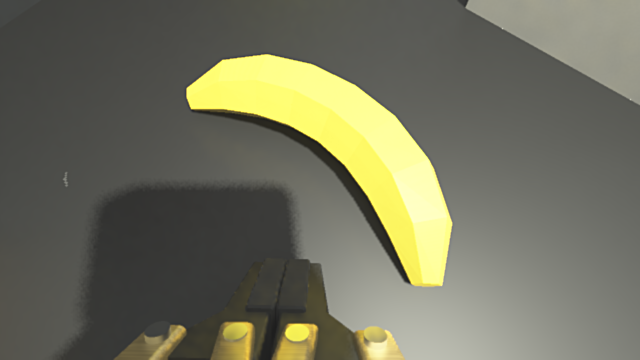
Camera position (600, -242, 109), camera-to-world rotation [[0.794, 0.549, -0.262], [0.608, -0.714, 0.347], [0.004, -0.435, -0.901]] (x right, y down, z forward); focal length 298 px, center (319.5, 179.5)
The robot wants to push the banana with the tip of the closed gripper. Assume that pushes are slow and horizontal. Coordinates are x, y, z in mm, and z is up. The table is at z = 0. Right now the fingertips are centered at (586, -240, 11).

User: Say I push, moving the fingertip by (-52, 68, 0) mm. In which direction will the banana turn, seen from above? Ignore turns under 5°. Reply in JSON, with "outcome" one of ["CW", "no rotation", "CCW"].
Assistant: {"outcome": "CW"}

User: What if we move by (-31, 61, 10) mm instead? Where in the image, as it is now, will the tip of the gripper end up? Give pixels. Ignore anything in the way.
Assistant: (326, 99)
